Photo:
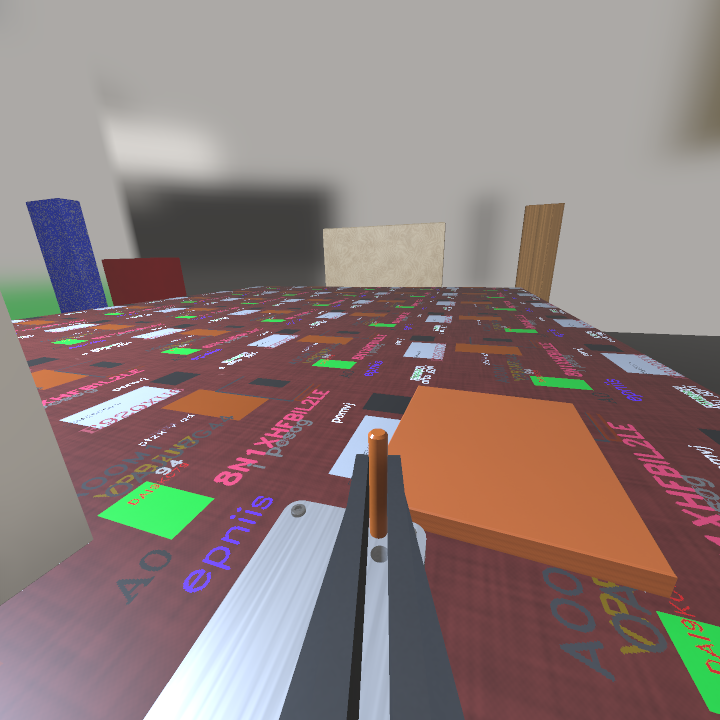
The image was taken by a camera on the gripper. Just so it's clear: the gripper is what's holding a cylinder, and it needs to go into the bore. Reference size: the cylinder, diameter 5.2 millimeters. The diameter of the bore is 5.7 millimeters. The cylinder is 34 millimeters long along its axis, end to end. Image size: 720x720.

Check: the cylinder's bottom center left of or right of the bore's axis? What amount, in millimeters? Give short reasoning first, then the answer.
Bottom at (378, 533), bore at (380, 553)
Gap along the axis ≈ 6.1 mm
Pushed straight in, it lands at (378, 548)
Its miss has a component of 1.3 px left
Scale that way ≈ 3.37 px/mm
Offset = 1.3 / 3.37 = 0.4 mm
Answer: left, 0.4 mm

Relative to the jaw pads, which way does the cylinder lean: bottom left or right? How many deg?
0°

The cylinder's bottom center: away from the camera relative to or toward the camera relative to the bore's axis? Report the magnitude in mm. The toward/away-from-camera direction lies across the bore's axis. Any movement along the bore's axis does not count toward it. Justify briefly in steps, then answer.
Bottom at (378, 533), bore at (380, 553)
Gap along the axis ≈ 6.1 mm
Pushed straight in, it lands at (378, 548)
Its miss has a component of 5.0 px away from the camera
Scale that way ≈ 3.0 px/mm
Offset = 5.0 / 3.0 = 1.7 mm
Answer: away, 1.7 mm
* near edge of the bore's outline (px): (380, 562)
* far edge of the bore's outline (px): (380, 545)
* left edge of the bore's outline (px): (370, 553)
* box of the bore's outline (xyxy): [370, 545, 389, 562]
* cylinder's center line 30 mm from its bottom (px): (378, 444)
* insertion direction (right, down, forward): [0.02, 0.95, 0.31]
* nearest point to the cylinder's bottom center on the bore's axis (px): (379, 537)
